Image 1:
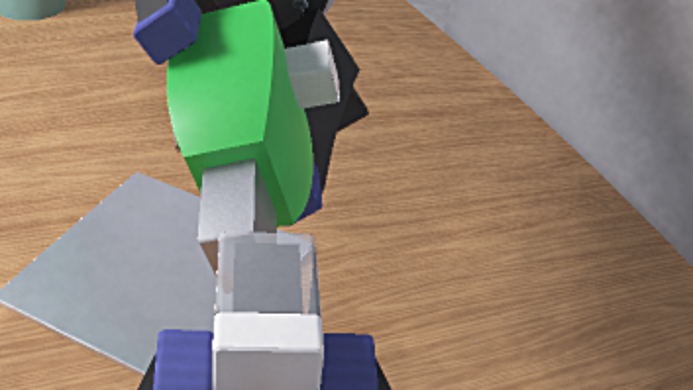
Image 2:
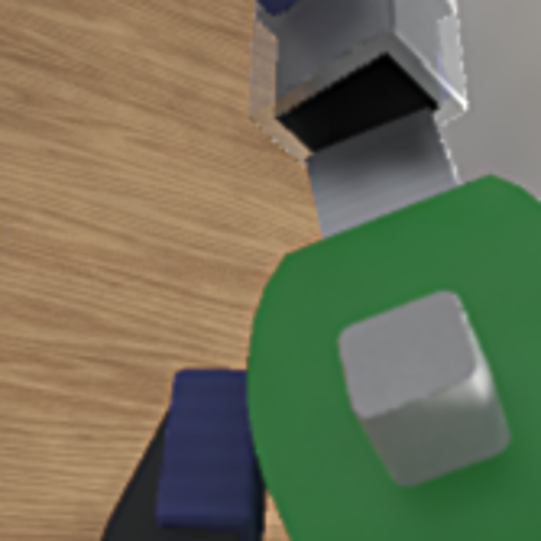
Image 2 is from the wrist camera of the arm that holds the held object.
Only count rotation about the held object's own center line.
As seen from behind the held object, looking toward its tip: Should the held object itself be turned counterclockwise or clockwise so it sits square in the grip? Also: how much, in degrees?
19° clockwise
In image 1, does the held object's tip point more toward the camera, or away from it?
Toward
